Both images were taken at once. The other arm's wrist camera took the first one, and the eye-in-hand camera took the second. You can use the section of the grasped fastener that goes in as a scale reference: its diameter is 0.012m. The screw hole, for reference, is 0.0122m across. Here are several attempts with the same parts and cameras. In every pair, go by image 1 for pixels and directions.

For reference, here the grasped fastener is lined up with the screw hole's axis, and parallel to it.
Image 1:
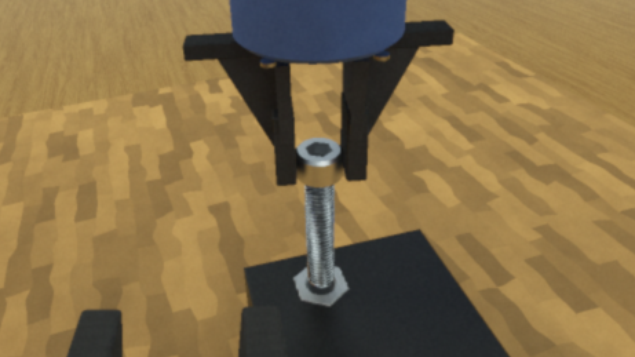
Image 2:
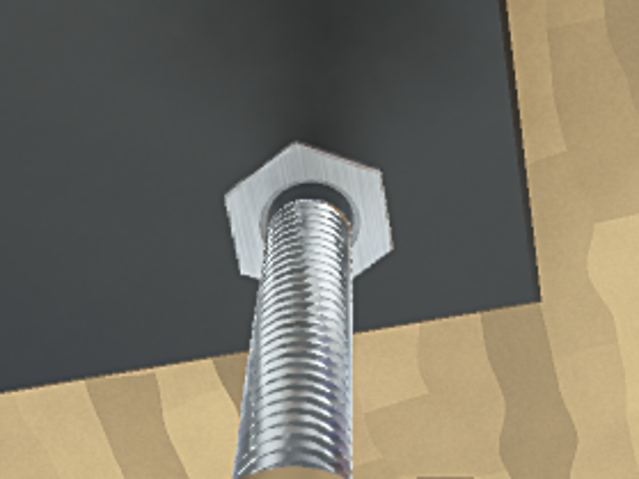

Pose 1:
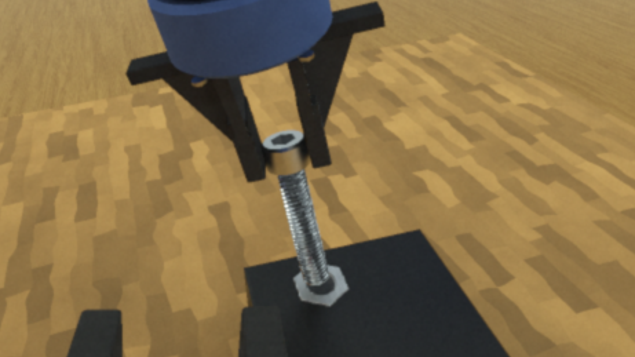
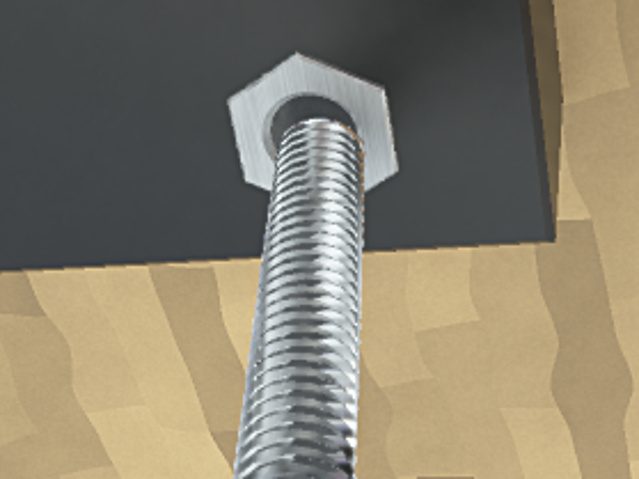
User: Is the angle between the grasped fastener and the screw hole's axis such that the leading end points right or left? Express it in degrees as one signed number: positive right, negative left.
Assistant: 10
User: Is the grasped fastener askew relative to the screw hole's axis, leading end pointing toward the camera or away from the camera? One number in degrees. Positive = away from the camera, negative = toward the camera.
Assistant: -8
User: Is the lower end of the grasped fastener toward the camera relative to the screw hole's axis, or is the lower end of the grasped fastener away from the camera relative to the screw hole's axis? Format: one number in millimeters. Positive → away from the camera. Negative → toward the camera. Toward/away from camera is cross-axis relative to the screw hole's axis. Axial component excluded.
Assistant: -0.5
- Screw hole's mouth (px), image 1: (320, 282)
